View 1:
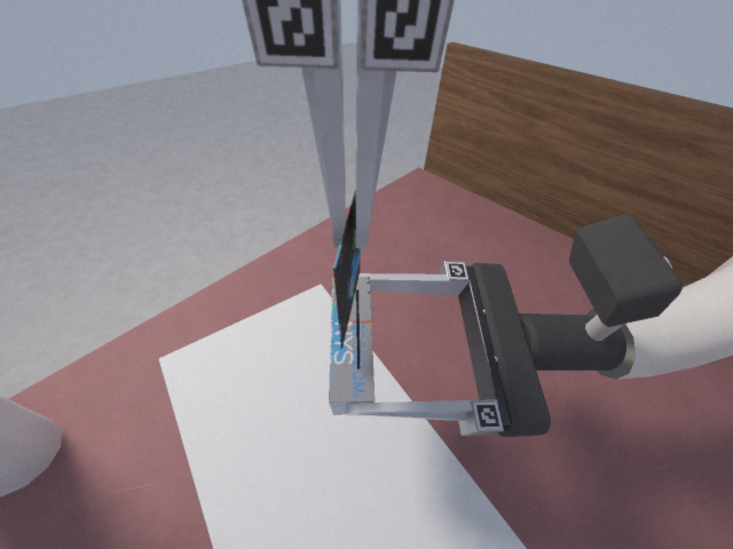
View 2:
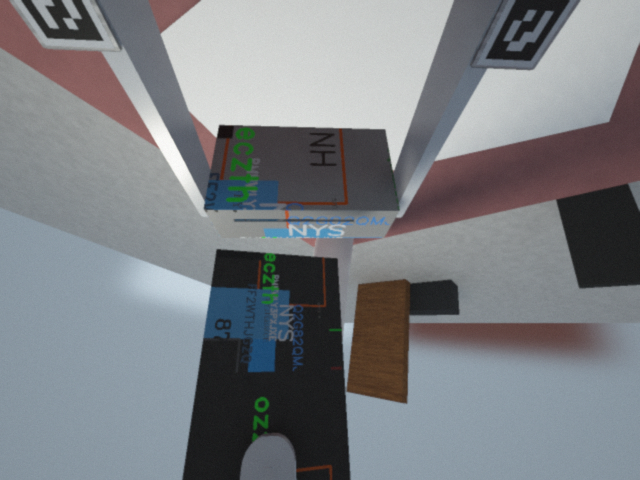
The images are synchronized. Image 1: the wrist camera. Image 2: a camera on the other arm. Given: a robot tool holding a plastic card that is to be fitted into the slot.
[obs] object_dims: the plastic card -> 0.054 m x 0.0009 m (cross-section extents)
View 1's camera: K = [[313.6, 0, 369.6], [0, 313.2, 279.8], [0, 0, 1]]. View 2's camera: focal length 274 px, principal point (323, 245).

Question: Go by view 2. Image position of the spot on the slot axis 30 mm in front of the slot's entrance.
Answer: (294, 283)
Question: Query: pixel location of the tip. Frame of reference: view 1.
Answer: (351, 307)
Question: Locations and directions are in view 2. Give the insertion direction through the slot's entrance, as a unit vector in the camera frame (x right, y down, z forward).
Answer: [-0.03, -0.90, 0.43]
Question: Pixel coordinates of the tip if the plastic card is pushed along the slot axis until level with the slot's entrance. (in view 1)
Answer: (351, 317)
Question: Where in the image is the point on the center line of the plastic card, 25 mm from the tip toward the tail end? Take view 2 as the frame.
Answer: (278, 309)
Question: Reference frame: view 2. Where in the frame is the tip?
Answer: (280, 254)
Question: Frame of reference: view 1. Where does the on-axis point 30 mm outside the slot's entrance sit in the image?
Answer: (359, 306)
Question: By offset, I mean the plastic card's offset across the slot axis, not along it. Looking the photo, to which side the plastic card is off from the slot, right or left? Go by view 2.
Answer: Left
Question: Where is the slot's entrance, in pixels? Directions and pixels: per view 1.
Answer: (358, 326)
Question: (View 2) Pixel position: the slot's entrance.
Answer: (295, 220)
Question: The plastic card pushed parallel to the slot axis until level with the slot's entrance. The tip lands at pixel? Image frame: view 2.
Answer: (281, 225)
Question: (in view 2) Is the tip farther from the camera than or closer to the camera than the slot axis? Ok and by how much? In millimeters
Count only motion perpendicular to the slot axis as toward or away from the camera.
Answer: 5.0 mm farther
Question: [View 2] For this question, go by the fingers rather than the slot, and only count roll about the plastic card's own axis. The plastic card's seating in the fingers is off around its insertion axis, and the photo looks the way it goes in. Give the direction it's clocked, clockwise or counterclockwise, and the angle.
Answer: clockwise, 11.9°
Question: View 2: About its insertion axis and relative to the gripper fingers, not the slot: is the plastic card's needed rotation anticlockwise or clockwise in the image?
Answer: anticlockwise
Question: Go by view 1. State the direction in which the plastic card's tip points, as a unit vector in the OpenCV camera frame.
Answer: [-0.05, 0.51, 0.86]
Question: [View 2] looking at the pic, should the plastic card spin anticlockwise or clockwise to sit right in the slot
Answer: anticlockwise
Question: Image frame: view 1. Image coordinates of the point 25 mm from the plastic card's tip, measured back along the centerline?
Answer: (350, 288)
